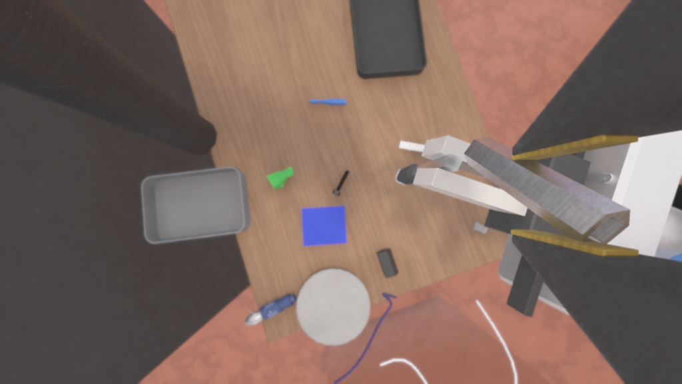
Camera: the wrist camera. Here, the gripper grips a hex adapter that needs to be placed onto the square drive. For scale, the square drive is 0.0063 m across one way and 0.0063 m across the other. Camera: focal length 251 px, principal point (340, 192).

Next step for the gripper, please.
Tilt the hex adapter's tail end 34° toward the top of the picture, pivoting on its leading end. Shift the hex adapter 1.6 mm toward the bottom of the picture and 4.2 mm nearer to the camera. Then guide it straight on.
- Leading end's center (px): (478, 151)
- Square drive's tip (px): (454, 162)
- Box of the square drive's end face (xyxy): [444, 153, 463, 171]
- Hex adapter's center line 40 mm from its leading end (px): (570, 207)
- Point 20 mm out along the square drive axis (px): (476, 155)
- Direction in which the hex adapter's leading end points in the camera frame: [-0.17, -0.52, 0.84]
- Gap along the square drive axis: 14.1 mm
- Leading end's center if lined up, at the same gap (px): (469, 157)
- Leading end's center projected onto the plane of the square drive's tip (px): (461, 156)
